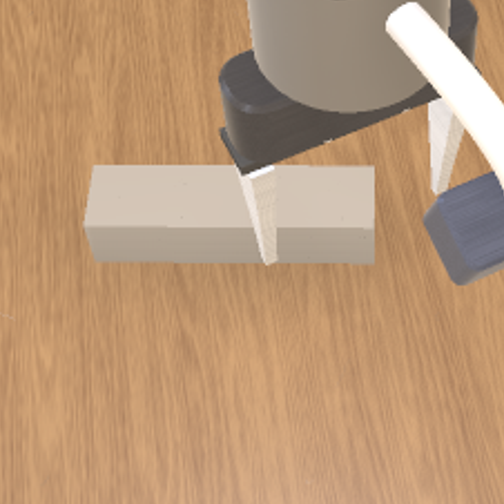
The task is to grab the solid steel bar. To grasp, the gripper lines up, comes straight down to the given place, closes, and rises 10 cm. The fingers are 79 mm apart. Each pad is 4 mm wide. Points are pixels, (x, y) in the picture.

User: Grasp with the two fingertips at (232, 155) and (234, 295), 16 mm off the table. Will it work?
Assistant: Yes
